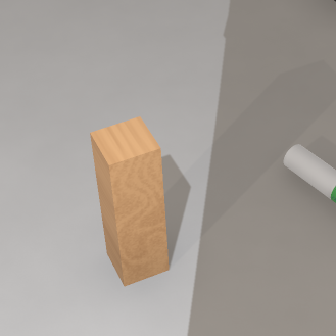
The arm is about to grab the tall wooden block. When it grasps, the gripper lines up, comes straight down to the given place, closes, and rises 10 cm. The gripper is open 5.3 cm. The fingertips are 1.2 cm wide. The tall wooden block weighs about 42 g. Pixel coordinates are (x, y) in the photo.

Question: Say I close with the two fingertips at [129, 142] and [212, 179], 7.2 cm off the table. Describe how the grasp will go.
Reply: A finger catches its edge, and pushes it aside.
